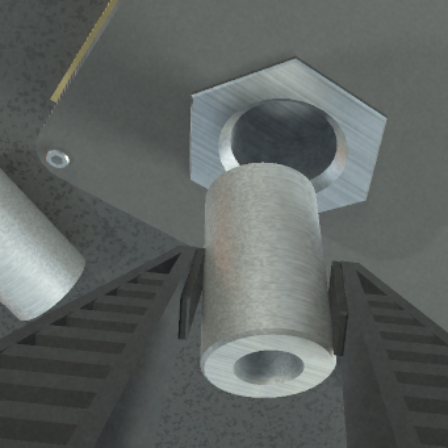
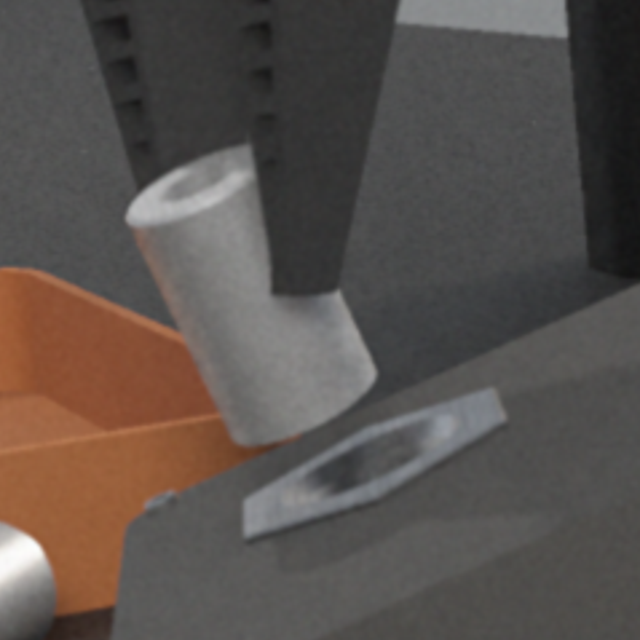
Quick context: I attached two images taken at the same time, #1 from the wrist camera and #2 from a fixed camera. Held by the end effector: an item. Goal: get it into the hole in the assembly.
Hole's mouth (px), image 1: [282, 151]
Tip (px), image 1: [260, 201]
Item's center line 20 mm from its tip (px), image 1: [265, 298]
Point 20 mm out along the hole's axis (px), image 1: [275, 230]
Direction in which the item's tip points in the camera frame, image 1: [-0.03, -0.68, 0.73]
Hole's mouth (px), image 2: [371, 459]
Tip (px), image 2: [303, 403]
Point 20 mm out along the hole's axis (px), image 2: [305, 315]
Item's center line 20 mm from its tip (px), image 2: [237, 263]
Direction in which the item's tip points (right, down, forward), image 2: [0.38, 0.88, 0.27]
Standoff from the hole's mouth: 9.9 mm
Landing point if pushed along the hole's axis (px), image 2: [335, 474]
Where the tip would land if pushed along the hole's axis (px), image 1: [265, 164]
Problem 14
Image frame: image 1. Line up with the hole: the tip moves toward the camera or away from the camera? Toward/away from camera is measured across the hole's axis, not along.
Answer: Toward
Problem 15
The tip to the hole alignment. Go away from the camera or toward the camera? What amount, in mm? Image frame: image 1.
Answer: Toward, 3.7 mm
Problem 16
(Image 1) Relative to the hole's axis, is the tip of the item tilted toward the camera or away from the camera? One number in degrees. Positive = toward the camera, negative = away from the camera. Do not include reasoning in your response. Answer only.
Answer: 5
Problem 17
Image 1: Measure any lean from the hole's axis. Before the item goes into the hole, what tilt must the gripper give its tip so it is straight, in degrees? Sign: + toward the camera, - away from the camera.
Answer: -5°
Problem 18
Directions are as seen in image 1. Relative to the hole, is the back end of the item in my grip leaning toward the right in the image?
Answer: Yes
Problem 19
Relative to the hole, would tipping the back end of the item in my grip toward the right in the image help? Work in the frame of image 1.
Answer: No
